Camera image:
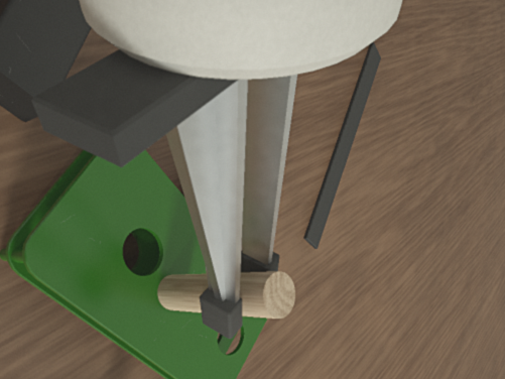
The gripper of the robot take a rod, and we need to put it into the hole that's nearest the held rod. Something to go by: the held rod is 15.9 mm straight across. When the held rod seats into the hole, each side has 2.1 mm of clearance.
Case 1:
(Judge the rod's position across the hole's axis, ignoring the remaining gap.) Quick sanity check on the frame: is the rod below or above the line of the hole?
Below
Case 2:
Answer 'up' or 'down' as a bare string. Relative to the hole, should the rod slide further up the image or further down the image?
up
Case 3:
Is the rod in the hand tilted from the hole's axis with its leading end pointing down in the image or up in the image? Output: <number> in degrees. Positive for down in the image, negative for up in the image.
4
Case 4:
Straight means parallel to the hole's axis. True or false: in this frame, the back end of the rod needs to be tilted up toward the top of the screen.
False
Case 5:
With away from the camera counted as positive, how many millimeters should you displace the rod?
-16.5 mm
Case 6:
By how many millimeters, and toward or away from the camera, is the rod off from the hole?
16.5 mm away from the camera.
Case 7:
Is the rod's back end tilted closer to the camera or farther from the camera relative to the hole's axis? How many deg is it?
closer, 5°
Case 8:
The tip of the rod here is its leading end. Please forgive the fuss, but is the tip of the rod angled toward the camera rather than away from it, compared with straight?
No
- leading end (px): (173, 292)
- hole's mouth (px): (143, 252)
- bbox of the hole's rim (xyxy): [122, 227, 163, 276]
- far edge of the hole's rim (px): (163, 255)
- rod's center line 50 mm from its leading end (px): (248, 294)
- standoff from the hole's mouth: 1.1 mm
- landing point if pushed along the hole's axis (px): (171, 292)
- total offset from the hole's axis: 23.0 mm
